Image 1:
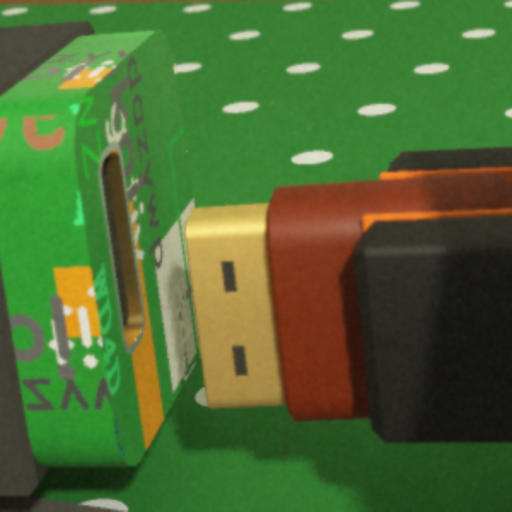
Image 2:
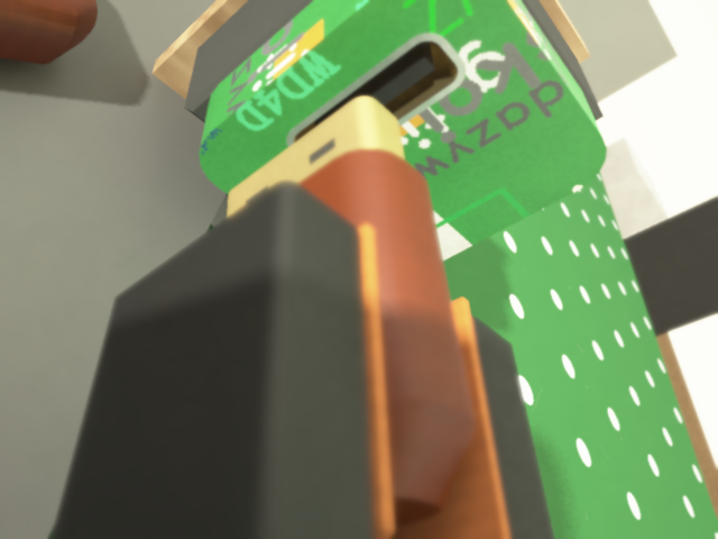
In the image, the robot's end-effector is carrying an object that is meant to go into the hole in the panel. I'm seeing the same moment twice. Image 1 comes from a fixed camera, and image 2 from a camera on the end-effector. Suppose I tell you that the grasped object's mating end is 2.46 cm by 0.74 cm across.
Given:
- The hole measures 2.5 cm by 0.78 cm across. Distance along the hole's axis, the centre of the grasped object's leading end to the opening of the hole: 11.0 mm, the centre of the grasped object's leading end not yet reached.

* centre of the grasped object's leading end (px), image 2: [309, 162]
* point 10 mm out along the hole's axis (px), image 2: [376, 158]
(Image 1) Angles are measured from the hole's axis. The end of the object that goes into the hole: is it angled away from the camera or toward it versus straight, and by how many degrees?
Toward the camera, 4°
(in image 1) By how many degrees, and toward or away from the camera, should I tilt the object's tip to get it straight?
4 degrees, away from the camera.
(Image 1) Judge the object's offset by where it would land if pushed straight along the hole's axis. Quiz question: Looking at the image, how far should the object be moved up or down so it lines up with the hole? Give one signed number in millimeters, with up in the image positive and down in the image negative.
+8 mm
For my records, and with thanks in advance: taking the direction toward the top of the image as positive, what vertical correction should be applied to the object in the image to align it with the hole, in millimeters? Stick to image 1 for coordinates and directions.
+8 mm
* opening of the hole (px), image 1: [122, 247]
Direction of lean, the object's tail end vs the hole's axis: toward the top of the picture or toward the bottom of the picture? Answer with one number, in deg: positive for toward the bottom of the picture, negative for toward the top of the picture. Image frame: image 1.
-1
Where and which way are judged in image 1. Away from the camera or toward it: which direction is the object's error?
Toward the camera.
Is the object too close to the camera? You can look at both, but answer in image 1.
Yes.
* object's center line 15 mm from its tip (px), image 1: [321, 302]
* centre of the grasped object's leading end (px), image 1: [200, 308]
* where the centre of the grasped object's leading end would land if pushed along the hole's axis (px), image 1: [115, 311]
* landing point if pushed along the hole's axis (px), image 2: [310, 108]
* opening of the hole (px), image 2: [372, 109]
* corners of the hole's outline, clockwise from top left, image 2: [287, 140], [430, 33], [464, 74], [324, 170]
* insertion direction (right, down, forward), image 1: [-0.97, 0.07, 0.24]
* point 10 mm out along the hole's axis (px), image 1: [198, 244]
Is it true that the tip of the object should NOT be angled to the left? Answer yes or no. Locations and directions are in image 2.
yes
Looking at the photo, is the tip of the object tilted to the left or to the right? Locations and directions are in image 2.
To the left.
